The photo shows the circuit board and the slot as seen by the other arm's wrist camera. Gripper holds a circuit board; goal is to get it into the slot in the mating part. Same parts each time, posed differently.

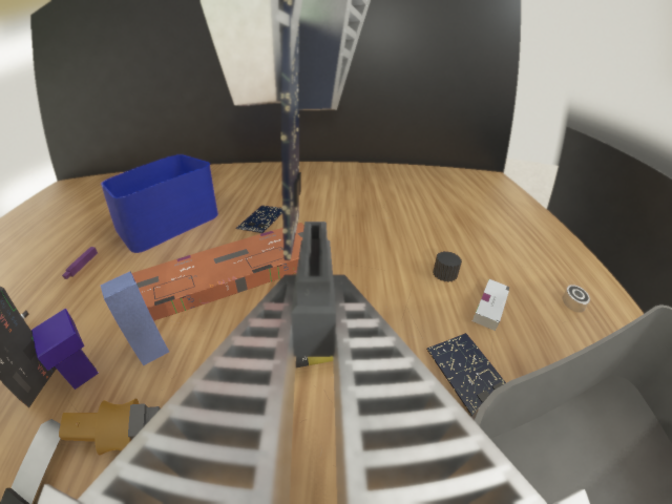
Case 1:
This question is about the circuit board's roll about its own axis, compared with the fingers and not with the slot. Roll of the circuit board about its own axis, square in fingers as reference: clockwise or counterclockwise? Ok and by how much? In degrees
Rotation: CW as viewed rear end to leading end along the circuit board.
Counterclockwise, 27 deg
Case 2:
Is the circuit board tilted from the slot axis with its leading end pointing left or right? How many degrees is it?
Left, 1 deg
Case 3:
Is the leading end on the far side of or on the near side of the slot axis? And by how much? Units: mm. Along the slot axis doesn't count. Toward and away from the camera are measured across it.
Near side, 0.1 mm
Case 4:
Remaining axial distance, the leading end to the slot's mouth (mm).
3.3 mm

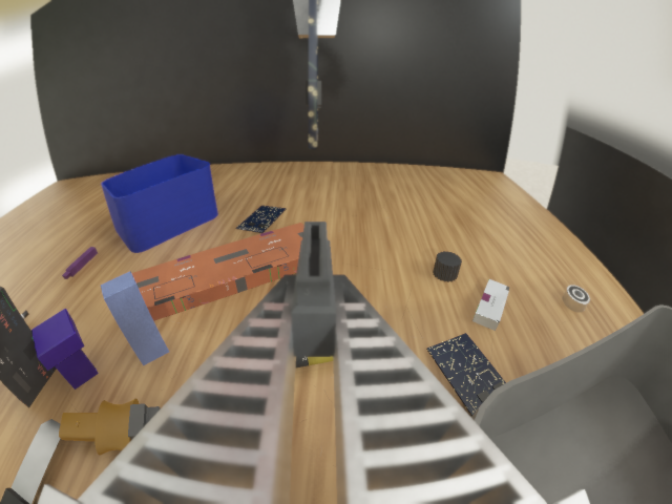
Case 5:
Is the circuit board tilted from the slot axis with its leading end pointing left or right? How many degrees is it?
0 deg
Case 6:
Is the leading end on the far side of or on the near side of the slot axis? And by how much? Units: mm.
0.0 mm
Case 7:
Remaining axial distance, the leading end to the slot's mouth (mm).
29.1 mm
